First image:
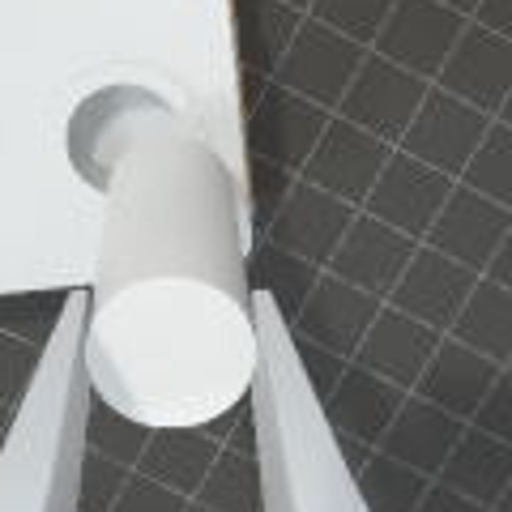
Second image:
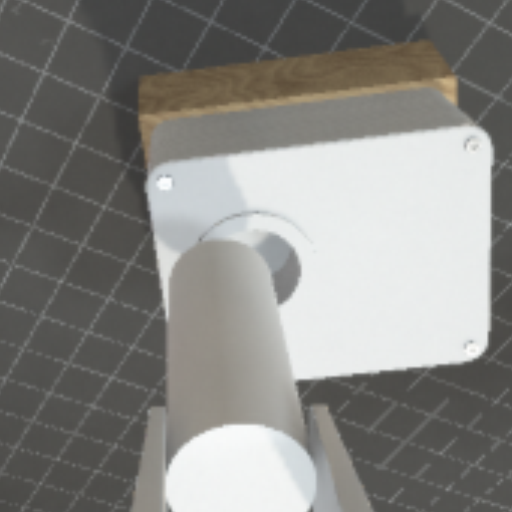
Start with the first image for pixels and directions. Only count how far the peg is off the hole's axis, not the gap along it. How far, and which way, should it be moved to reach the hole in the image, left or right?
11 mm left
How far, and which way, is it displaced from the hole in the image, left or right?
11 mm right
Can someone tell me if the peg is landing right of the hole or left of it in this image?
It's landing right of it.
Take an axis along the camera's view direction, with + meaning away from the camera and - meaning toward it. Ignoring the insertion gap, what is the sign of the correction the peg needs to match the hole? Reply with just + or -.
-
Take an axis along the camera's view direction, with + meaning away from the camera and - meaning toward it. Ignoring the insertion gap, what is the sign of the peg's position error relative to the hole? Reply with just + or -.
+
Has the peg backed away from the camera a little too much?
Yes
